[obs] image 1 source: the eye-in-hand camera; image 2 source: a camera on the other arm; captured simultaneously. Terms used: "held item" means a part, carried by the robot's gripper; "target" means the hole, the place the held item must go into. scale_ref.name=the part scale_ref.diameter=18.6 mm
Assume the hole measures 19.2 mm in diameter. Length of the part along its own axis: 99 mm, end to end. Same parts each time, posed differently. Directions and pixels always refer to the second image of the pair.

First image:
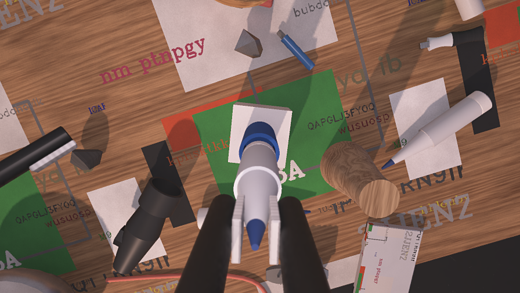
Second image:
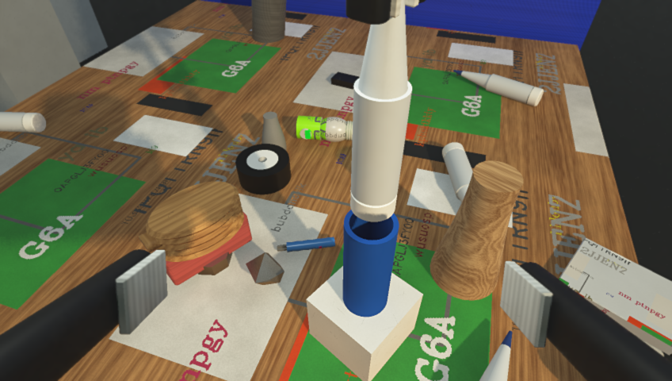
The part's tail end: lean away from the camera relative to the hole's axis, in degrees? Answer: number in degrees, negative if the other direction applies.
0
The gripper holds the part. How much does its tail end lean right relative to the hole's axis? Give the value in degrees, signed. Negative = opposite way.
0
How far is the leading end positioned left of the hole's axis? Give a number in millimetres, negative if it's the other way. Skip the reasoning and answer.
0.0
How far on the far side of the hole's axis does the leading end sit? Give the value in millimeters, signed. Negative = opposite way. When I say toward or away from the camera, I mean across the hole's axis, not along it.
-0.1
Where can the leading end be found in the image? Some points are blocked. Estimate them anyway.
[372, 207]
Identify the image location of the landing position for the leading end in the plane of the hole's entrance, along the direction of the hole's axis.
[371, 223]

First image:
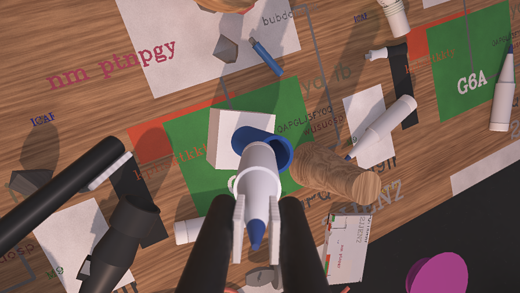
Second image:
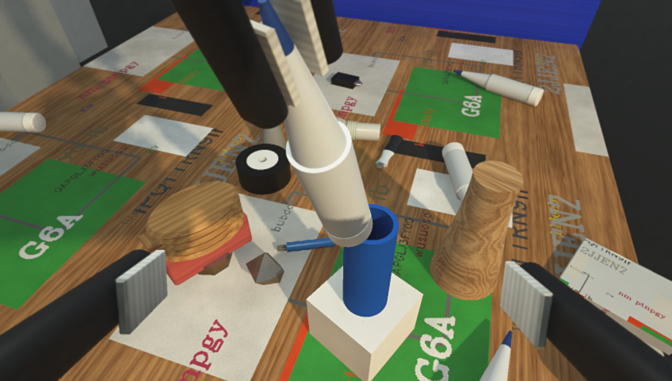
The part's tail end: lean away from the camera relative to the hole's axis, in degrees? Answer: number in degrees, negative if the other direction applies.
-18
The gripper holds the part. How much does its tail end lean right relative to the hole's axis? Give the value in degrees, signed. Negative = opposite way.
-9
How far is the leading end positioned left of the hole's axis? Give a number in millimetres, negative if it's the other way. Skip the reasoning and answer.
8.9
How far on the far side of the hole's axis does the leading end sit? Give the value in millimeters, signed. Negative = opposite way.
-11.7
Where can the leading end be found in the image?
[349, 225]
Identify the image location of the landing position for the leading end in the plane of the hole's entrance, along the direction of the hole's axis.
[349, 242]

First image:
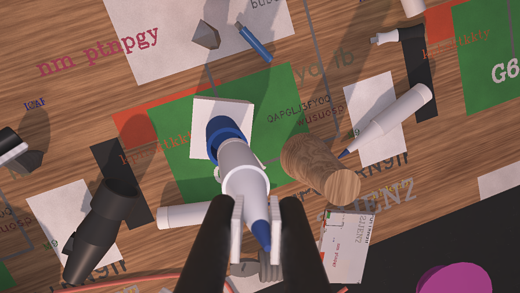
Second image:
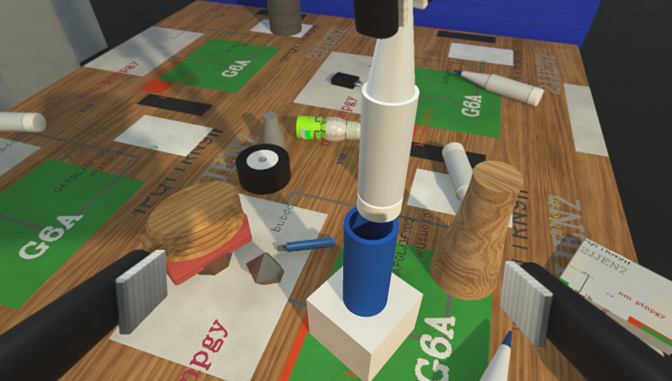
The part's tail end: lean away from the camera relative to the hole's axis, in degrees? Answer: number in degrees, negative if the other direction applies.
-1
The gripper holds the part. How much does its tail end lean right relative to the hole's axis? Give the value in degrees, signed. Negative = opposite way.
0
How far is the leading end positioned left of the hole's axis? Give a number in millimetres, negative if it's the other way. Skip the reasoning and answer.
-2.6
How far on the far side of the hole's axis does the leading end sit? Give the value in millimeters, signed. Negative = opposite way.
1.7
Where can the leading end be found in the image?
[378, 207]
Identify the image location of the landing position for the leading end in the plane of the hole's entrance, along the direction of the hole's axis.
[377, 220]

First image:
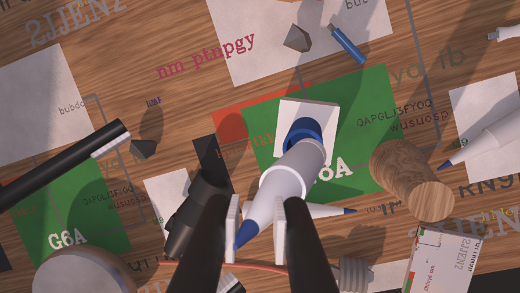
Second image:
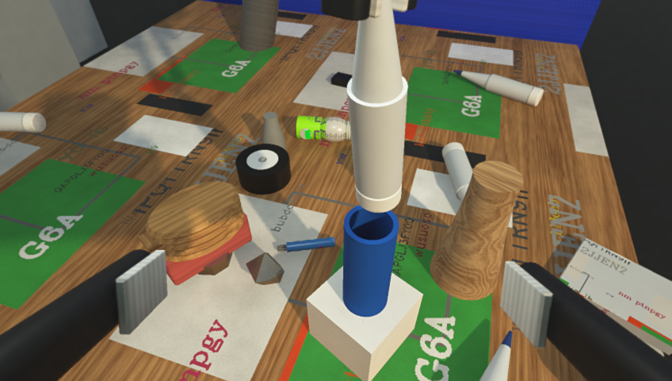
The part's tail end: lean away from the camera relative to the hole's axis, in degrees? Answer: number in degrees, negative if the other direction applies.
-9
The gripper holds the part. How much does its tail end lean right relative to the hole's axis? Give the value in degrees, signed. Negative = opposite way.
-4
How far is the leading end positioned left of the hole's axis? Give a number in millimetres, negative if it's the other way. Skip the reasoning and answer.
-2.0
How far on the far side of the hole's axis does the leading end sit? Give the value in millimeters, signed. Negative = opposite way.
3.3
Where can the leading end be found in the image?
[378, 195]
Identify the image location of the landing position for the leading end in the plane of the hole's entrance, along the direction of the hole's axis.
[376, 218]

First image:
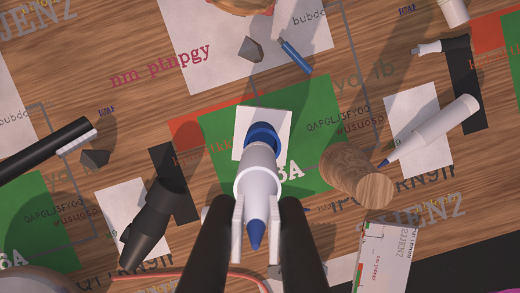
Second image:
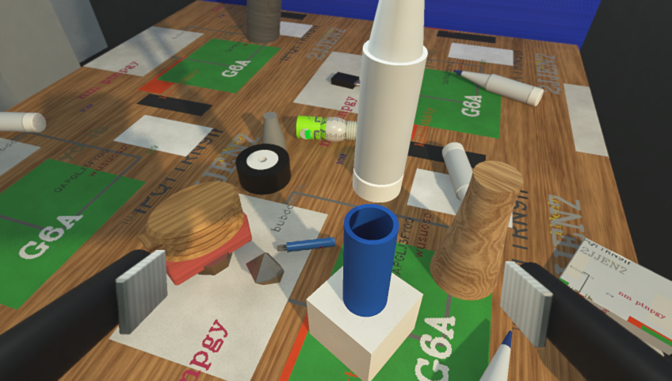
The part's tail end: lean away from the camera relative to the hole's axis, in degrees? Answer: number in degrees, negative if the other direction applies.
-2
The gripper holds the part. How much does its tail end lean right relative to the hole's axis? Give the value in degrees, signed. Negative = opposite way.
2
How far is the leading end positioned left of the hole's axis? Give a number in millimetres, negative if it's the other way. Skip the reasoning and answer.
-0.8
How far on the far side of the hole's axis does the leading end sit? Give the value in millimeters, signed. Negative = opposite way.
-3.2
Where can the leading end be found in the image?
[376, 186]
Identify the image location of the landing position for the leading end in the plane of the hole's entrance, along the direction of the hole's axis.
[372, 228]

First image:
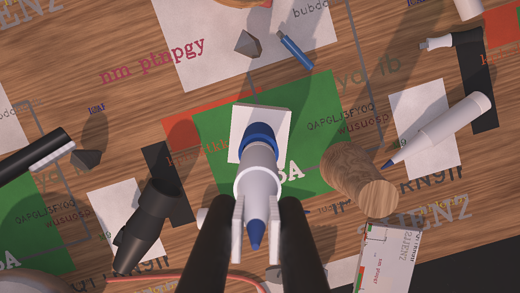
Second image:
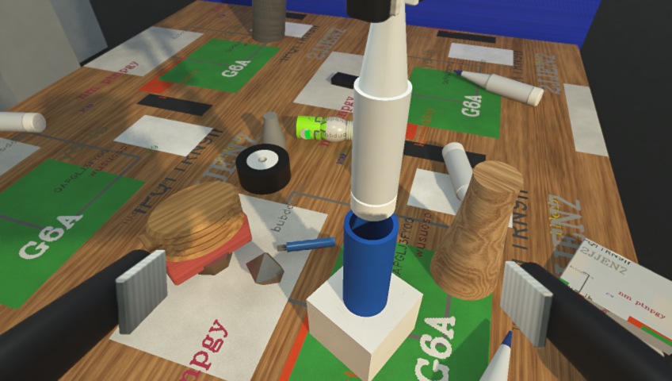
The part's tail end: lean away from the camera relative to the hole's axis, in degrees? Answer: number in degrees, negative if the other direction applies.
0
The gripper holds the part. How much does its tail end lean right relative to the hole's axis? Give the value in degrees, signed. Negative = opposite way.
0
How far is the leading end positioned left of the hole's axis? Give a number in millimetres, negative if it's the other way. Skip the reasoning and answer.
0.0
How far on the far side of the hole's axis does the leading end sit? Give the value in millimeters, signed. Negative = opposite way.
0.0
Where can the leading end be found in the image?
[372, 206]
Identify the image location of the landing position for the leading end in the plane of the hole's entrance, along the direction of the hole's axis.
[371, 223]
